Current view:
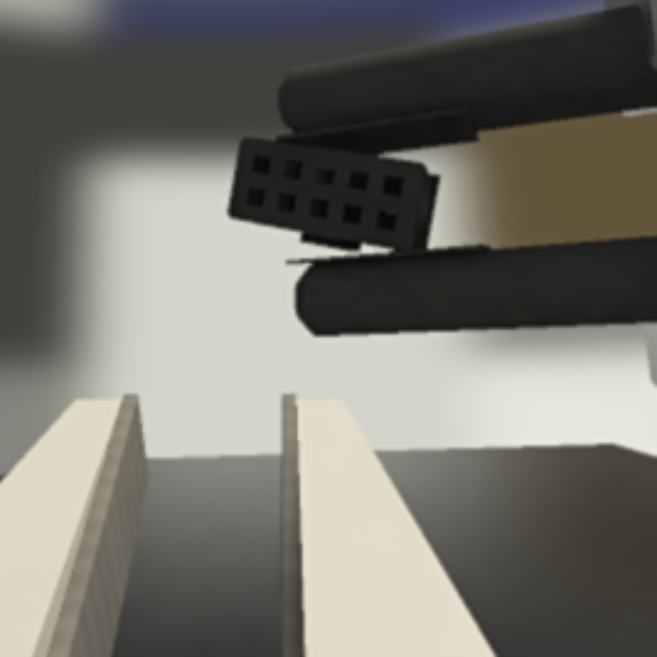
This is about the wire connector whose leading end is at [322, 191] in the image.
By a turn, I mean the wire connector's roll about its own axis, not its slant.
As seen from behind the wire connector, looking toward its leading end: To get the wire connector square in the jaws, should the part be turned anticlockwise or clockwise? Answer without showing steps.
clockwise

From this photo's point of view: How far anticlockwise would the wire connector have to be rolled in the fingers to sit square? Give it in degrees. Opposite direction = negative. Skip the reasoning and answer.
15.5
